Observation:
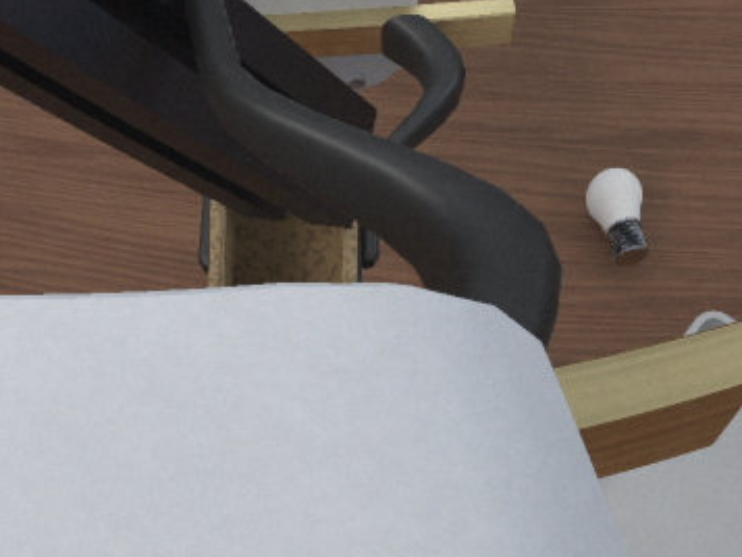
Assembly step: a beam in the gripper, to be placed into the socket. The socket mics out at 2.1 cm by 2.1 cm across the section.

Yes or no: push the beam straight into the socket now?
No. Swing the beam's back end 25.4° right and 12.9° down in the image, pivoting on its tip. Roll it 12.4° counterclockwise, as seen from its back end. Shift the beam 6 mm left and 12 mm down in the image. Then slide it straight in.
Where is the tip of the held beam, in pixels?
x=311, y=165
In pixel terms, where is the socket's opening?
x=283, y=244
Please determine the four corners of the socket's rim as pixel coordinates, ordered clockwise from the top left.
x=225, y=188, x=342, y=183, x=342, y=300, x=223, y=303
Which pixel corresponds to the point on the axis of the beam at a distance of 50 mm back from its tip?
x=133, y=48
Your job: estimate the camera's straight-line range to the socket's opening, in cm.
18.3 cm
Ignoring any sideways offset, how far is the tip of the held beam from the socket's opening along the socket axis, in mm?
Hard to tell from nearly end-on: probably 4 to 24 mm. A side view would settle it.
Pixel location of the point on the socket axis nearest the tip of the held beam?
x=280, y=239
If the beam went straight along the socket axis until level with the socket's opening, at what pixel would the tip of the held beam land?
x=312, y=175
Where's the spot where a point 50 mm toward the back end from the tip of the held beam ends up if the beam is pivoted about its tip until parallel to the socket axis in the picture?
x=307, y=109
